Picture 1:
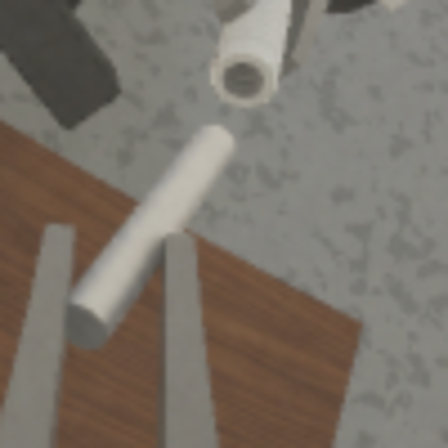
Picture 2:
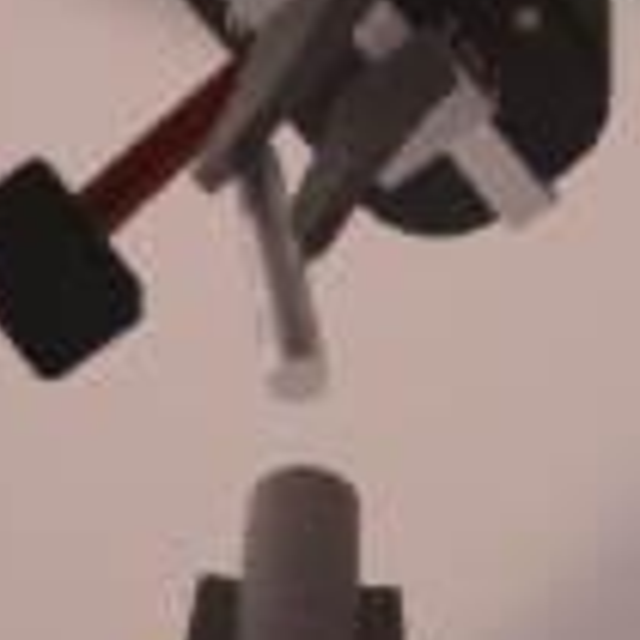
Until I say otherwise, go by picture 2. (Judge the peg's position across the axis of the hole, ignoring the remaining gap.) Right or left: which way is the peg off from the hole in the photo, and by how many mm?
Left, 1.4 mm

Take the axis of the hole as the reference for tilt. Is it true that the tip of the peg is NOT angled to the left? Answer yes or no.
yes

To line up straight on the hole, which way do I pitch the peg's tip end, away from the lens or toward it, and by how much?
Toward the lens, 5°

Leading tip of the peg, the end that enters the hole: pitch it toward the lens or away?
Toward the lens

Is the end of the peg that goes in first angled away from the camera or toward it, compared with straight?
away

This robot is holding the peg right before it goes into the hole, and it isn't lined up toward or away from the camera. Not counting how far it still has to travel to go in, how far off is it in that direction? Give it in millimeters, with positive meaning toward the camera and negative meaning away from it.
+1.4 mm
